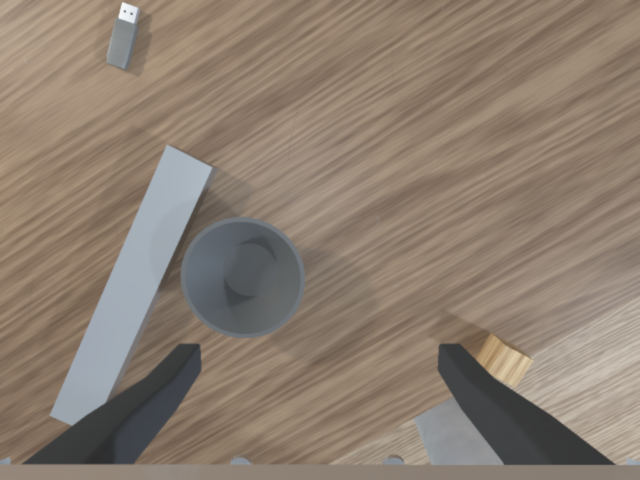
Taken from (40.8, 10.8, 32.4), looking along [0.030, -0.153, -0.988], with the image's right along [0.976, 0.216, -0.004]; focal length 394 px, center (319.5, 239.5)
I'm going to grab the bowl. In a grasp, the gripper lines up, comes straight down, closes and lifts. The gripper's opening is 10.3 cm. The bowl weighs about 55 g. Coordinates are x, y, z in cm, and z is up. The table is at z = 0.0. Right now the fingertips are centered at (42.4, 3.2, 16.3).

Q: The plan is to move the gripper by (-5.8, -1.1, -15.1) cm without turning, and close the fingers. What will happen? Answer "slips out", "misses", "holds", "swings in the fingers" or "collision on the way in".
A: holds
